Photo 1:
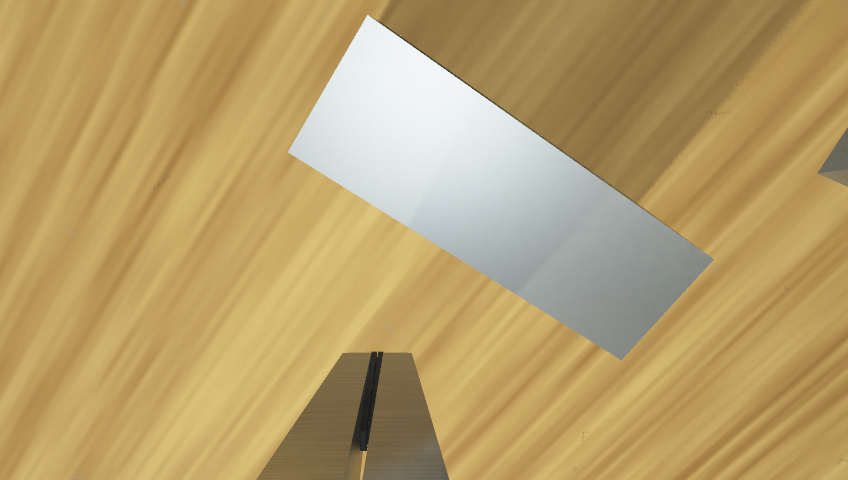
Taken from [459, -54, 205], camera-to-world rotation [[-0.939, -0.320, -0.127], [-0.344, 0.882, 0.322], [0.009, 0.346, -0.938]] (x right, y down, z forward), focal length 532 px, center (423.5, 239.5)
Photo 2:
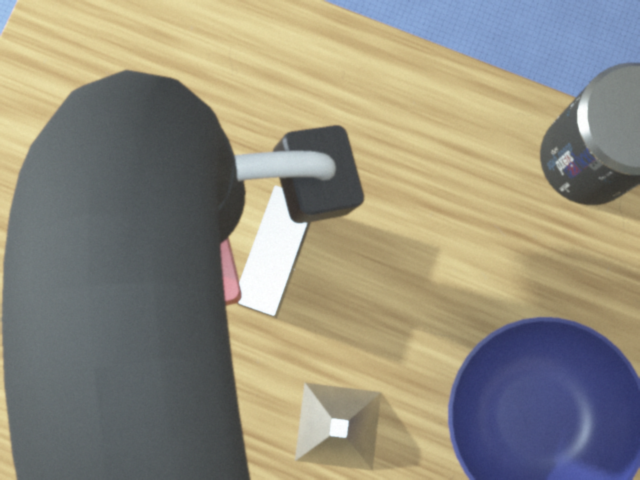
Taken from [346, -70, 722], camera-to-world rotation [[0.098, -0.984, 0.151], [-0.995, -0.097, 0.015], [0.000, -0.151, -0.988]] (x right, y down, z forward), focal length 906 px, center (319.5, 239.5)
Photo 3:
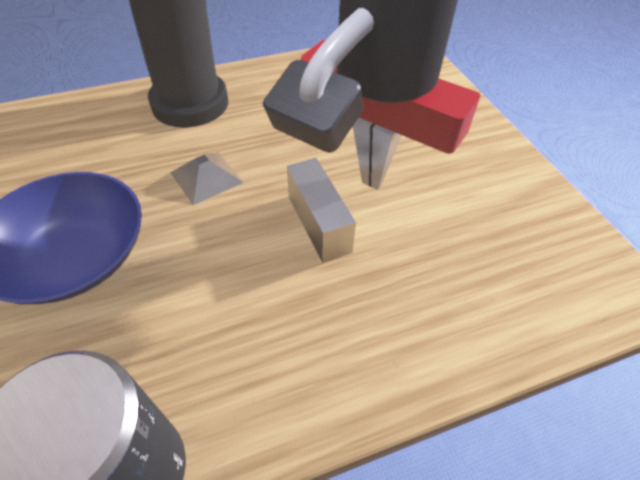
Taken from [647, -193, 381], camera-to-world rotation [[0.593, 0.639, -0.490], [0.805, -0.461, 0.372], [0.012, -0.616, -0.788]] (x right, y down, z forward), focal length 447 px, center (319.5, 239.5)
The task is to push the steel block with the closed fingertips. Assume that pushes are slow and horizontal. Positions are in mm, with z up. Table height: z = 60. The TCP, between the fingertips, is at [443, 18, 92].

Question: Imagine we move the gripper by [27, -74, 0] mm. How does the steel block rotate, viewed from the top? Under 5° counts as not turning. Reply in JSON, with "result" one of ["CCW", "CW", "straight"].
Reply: {"result": "CW"}

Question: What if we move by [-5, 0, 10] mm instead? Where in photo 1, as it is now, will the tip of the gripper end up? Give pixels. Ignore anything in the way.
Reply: [394, 388]

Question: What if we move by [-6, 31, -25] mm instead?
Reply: [370, 400]

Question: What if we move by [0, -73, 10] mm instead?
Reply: [498, 70]

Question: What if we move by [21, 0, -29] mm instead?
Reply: [318, 283]

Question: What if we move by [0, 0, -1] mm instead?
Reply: [378, 356]

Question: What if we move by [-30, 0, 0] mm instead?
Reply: [490, 393]
